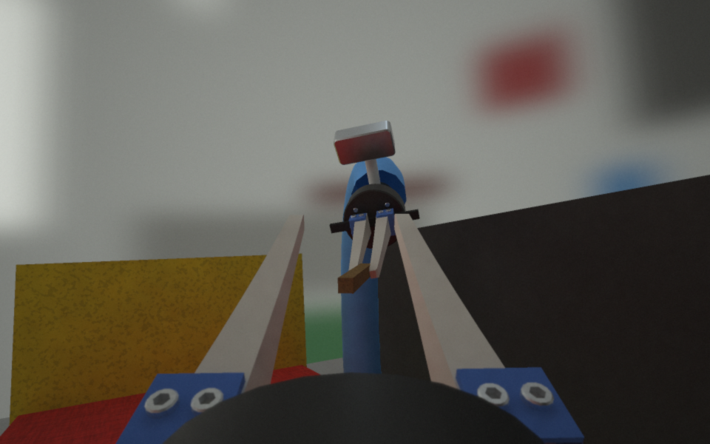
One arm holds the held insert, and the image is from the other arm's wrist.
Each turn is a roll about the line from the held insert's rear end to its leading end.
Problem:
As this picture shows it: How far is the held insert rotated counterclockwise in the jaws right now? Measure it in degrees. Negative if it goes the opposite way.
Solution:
-8

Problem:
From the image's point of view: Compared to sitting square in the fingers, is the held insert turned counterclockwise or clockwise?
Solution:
Clockwise

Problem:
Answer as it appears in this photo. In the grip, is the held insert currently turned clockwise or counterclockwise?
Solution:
Clockwise

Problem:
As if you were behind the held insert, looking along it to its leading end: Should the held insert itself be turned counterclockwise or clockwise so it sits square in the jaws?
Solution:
Clockwise
